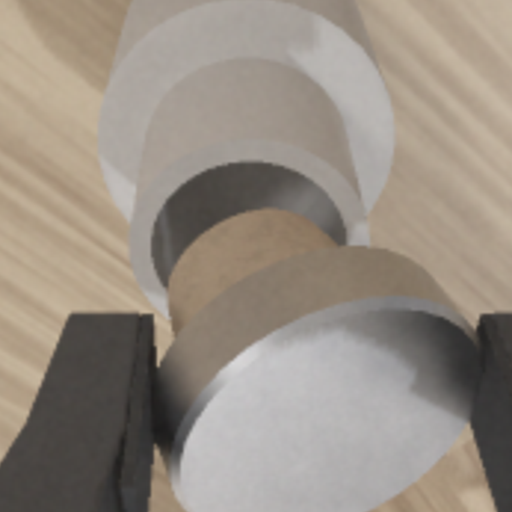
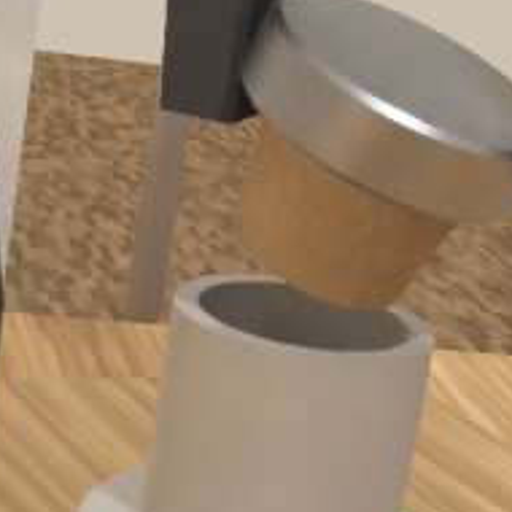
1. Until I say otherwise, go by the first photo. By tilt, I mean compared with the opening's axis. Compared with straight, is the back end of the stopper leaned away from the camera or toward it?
Away from the camera
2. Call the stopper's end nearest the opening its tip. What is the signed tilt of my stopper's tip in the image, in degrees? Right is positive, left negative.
-19°
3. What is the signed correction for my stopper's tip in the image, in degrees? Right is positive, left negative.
19°
